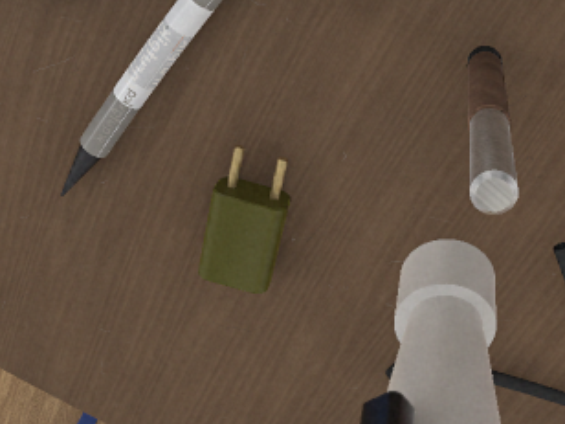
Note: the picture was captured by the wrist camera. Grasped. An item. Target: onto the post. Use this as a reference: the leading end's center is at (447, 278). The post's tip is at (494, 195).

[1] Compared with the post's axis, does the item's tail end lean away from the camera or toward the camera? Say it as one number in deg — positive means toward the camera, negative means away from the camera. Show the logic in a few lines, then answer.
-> If it were straight, the item would be seen about 29° from end-on
It's seen about 35° from end-on
Its tail end leans 35 - 29 = 6° away from the camera, so its leading end points toward the camera
Final answer: -6

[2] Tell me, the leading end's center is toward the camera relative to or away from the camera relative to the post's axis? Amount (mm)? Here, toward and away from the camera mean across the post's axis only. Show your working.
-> Leading end at (447, 278), post at (494, 195)
Gap along the axis ≈ 26.7 mm
Pushed straight on, it lands at (450, 227)
Its miss has a component of 32.0 px away from the camera
Scale that way ≈ 3.6 px/mm
Offset = 32.0 / 3.6 = 8.9 mm
Final answer: Away, 8.9 mm
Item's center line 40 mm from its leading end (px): (441, 400)
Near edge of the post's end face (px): (494, 178)
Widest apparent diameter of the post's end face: 37 px
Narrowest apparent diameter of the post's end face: 33 px
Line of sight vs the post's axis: 24°
